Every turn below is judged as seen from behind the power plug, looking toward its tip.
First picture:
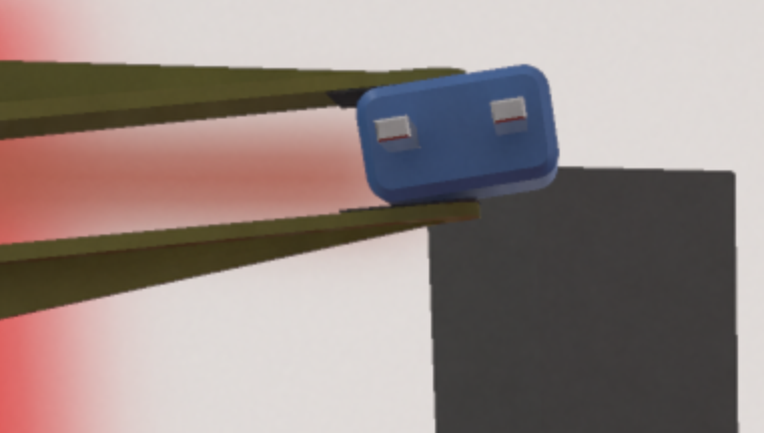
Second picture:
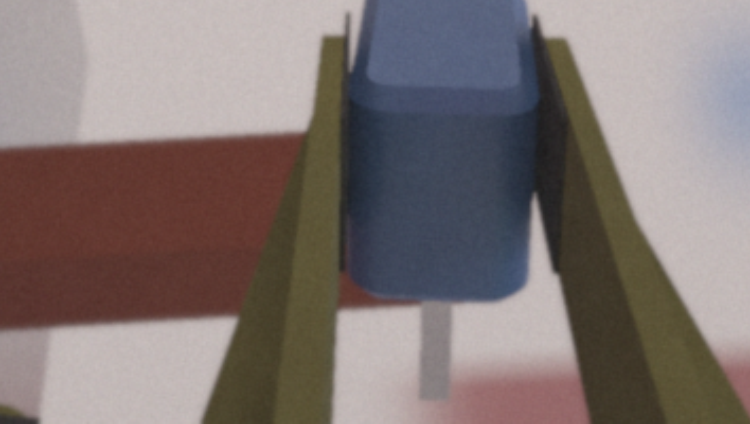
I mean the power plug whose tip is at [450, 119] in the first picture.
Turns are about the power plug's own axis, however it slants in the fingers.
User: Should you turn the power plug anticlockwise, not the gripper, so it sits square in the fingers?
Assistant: yes
